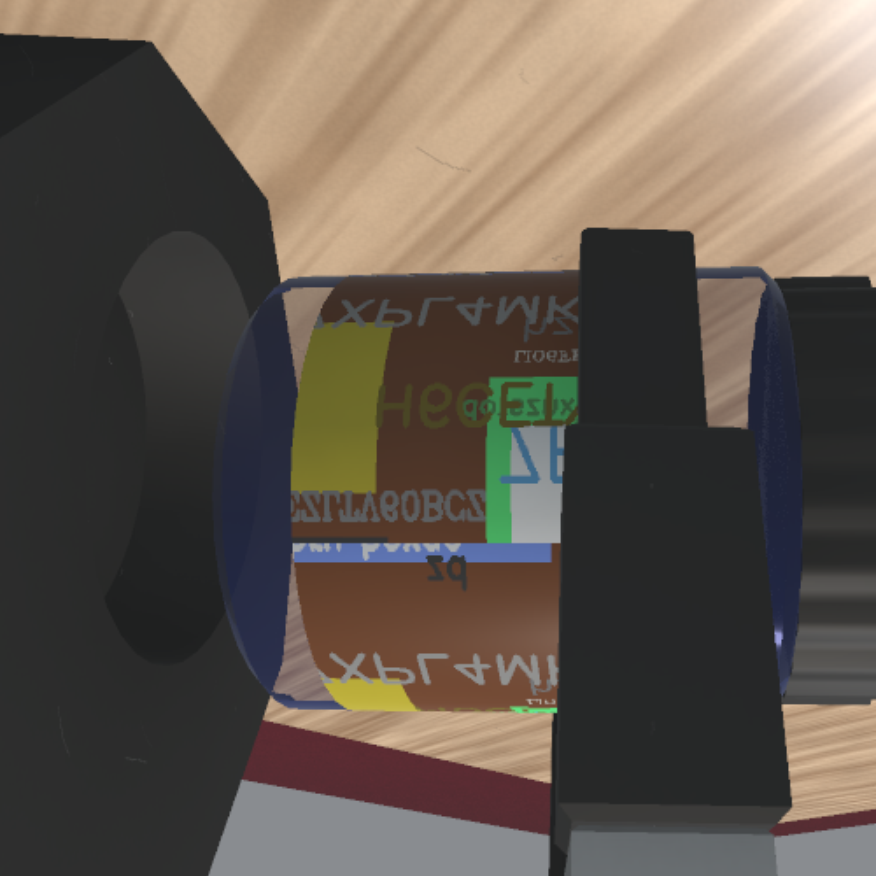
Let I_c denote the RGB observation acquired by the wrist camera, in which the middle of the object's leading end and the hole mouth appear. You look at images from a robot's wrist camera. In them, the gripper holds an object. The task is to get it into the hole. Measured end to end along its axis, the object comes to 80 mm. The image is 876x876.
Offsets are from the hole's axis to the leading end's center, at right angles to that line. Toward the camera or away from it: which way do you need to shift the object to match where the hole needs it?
Away
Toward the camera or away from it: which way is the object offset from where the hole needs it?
Toward
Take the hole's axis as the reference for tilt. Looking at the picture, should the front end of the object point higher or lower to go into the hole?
higher
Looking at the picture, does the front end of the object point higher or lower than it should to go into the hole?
lower
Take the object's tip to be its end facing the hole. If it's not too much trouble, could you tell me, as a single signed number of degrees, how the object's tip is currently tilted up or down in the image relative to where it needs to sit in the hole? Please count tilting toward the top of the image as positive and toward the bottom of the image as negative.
-3°
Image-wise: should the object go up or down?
Up
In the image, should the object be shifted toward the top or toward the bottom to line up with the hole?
Toward the top
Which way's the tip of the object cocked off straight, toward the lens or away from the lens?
Away
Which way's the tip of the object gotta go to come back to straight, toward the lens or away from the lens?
Toward
